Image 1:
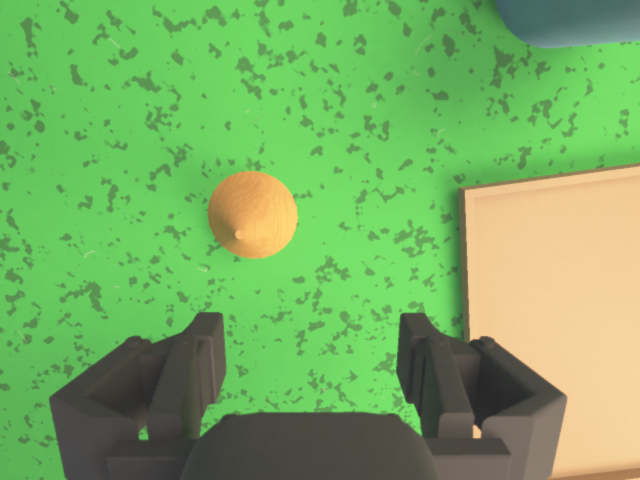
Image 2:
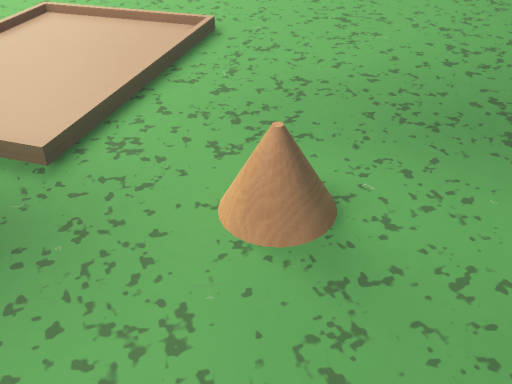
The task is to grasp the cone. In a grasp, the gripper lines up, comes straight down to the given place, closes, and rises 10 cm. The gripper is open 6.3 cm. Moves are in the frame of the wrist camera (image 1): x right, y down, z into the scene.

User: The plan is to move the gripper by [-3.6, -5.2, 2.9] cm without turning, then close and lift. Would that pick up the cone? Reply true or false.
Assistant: false

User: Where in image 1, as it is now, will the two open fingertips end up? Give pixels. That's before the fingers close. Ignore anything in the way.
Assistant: [157, 208] and [302, 209]

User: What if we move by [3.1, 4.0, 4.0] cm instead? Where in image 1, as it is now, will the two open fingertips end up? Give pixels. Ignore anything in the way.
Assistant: [312, 408] and [446, 407]

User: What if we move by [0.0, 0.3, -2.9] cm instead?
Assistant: [202, 378] and [416, 378]
